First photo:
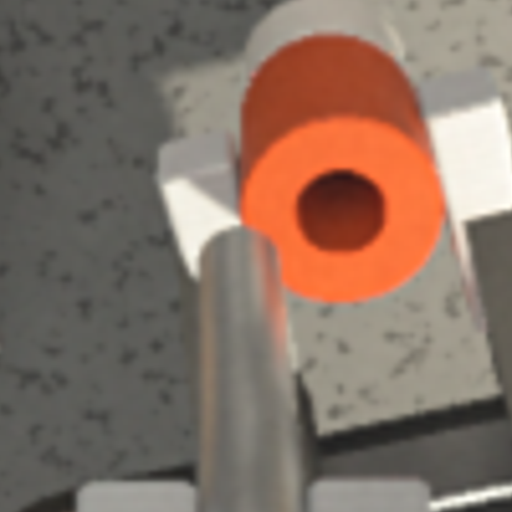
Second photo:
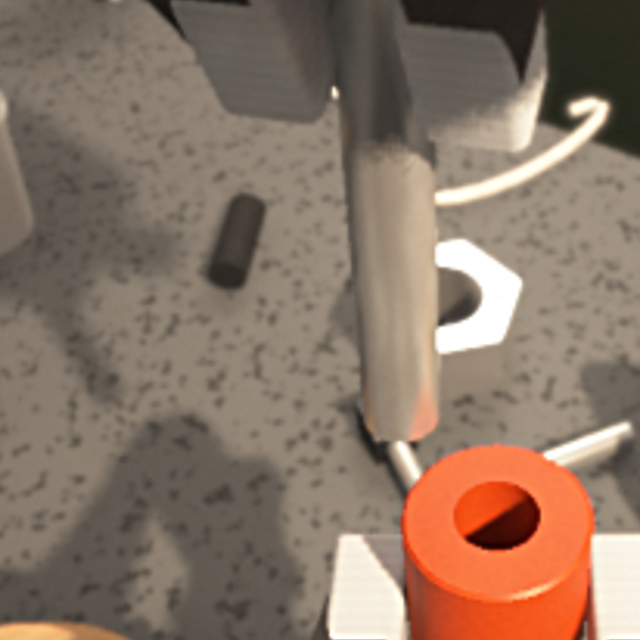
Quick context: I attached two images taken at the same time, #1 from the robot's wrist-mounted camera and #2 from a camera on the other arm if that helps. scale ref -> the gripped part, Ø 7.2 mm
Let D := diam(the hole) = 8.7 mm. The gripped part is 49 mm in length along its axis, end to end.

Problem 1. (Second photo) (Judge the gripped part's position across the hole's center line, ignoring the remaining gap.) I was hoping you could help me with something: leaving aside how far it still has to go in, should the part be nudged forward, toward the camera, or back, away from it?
forward

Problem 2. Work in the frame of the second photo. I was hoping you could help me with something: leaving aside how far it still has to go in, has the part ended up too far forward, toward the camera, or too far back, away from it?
back

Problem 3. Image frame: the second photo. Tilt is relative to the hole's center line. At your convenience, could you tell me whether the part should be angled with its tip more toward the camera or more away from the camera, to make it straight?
Toward

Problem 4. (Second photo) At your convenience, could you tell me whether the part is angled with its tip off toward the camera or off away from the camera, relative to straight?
Away

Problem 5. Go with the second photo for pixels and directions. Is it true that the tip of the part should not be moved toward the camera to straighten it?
No

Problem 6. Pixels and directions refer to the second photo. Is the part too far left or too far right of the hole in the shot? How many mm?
Left, 8.8 mm
